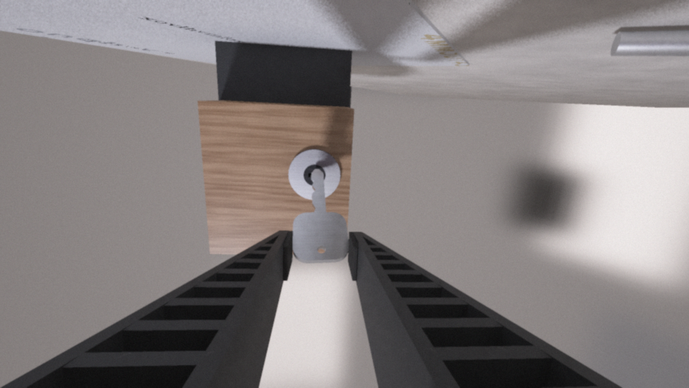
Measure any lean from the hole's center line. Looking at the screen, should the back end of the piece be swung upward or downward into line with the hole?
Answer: upward
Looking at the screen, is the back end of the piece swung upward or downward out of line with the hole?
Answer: downward
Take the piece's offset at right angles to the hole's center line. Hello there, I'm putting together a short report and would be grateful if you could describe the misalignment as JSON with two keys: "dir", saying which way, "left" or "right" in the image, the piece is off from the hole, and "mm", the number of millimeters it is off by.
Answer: {"dir": "right", "mm": 1}
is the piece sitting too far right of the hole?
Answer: yes
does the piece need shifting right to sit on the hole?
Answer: no
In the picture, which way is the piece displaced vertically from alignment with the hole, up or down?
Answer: Up
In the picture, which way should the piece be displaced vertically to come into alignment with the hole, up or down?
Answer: Down
